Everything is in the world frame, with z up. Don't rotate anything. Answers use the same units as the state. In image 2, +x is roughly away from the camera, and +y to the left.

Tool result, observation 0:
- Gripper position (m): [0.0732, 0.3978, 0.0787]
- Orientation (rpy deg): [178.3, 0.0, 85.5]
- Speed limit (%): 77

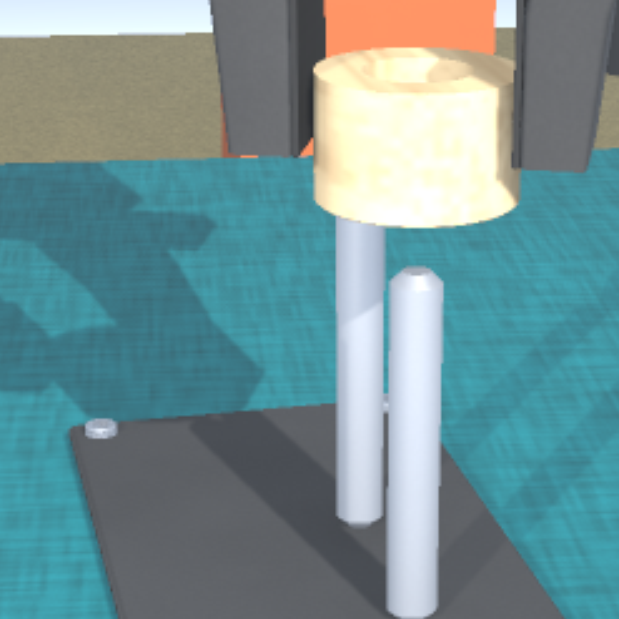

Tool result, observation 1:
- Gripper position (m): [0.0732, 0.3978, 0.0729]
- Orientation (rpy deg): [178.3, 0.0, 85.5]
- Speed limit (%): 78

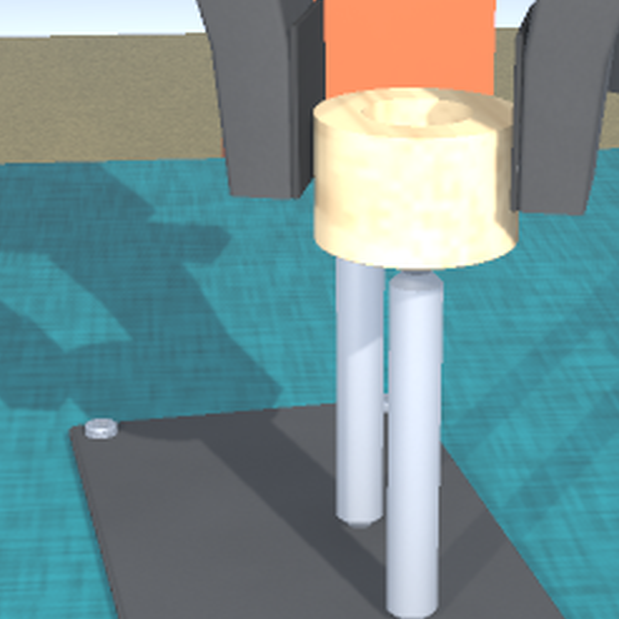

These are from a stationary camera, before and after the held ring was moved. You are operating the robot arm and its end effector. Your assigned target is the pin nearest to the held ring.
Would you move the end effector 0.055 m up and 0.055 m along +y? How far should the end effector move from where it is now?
[0.0000, 0.0550, 0.0550]
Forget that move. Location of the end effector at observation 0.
[0.0732, 0.3978, 0.0787]
